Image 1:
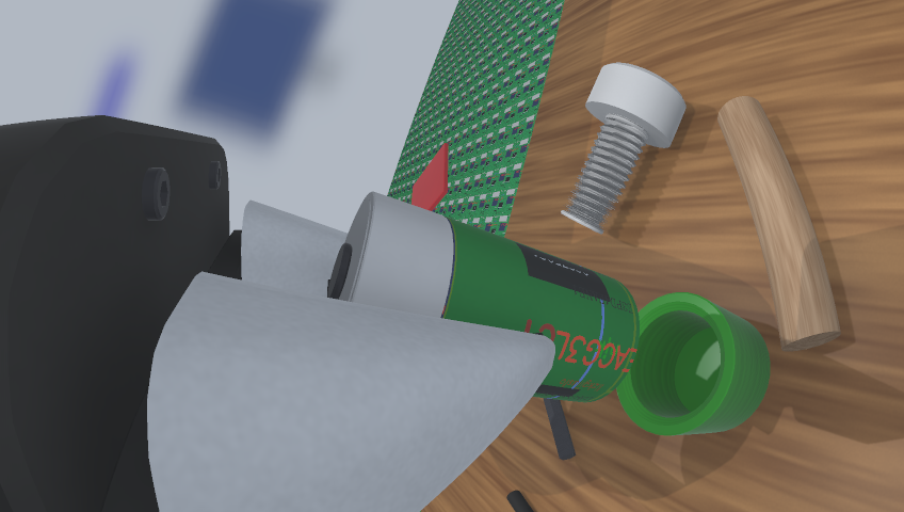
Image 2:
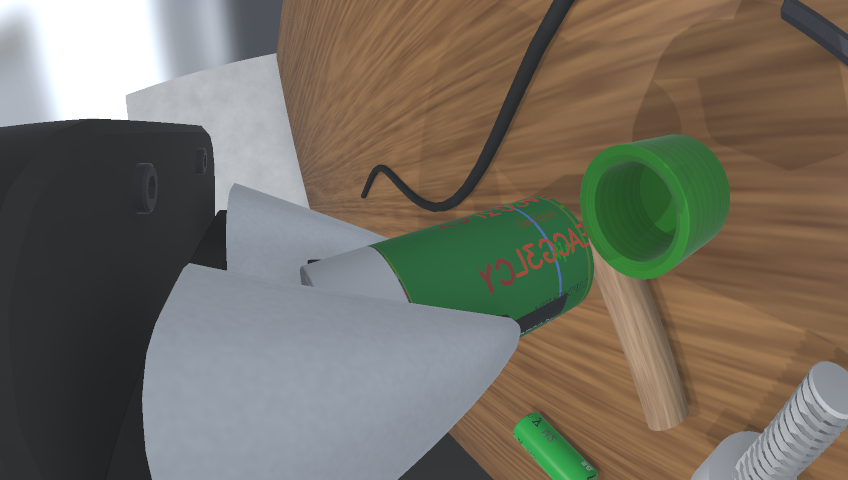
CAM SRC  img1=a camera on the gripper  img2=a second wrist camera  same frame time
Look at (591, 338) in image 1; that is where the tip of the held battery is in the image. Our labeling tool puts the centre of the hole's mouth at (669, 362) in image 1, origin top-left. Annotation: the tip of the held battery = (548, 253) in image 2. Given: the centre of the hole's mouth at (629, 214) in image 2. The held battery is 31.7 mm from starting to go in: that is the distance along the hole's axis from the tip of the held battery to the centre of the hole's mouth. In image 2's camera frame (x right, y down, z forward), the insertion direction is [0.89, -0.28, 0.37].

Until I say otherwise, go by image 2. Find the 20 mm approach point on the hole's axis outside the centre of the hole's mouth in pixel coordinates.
(581, 234)
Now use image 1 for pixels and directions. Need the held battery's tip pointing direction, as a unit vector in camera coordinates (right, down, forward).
[0.88, 0.28, 0.37]
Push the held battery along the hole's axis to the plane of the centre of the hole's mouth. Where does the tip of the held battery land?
(669, 358)
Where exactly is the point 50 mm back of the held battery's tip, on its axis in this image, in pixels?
(343, 273)
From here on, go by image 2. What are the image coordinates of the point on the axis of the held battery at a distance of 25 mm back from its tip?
(453, 293)
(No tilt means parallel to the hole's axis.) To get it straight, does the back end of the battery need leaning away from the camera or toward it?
Away from the camera
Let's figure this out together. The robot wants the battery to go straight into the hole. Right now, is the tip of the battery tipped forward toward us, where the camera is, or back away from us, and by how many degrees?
Back away from us, 3 degrees.
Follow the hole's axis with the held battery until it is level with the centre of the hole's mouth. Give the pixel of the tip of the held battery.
(630, 218)
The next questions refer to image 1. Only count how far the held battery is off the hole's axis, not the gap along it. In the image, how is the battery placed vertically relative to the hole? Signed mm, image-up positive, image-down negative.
+1.2 mm
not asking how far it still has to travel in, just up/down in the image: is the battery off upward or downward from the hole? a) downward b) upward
b
